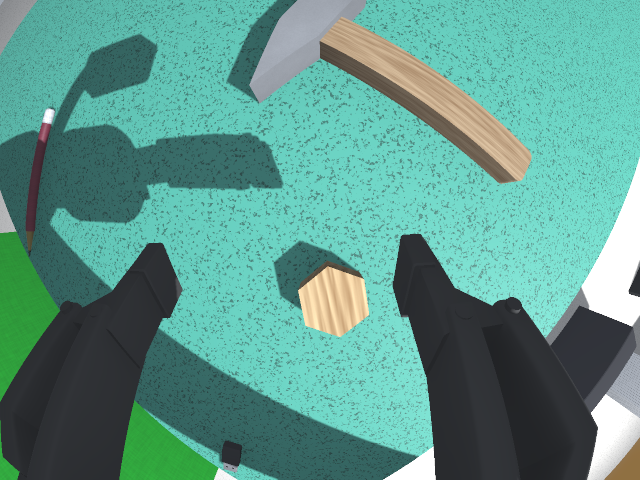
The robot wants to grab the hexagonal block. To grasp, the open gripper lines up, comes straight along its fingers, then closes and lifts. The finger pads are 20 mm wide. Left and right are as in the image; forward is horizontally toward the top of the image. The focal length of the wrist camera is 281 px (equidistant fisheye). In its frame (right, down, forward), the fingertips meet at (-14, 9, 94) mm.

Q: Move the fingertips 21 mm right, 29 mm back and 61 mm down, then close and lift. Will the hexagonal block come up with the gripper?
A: Yes

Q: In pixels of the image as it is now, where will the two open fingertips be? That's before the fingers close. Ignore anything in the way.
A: (264, 298) and (403, 293)

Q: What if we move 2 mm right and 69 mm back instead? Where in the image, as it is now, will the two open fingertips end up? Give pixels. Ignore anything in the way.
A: (203, 417) and (386, 421)

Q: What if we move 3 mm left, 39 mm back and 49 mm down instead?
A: (218, 319) and (362, 317)

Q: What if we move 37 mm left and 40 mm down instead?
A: (152, 252) and (297, 248)

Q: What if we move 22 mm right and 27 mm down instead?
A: (248, 257) and (428, 251)

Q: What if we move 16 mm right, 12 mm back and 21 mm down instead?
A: (232, 287) and (417, 281)

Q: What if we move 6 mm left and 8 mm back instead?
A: (163, 286) and (379, 284)

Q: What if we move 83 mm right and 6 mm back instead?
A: (403, 286) and (562, 270)

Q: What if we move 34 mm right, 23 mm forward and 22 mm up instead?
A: (240, 197) and (519, 195)
